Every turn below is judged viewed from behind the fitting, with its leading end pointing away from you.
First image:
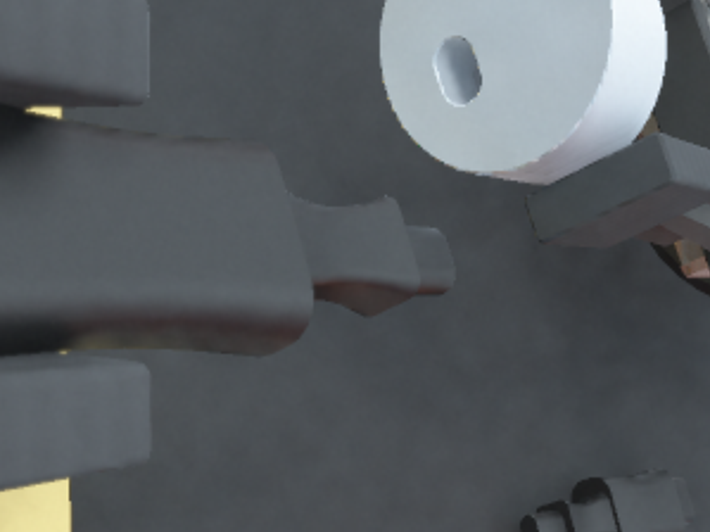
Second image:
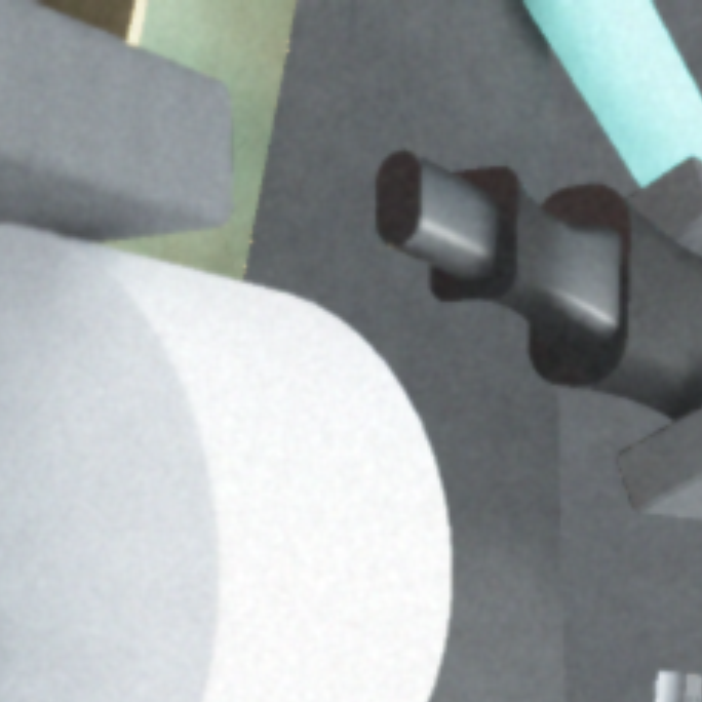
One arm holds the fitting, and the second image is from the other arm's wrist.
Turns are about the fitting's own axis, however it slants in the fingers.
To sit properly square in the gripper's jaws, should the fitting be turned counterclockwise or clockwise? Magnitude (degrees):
clockwise, 24°
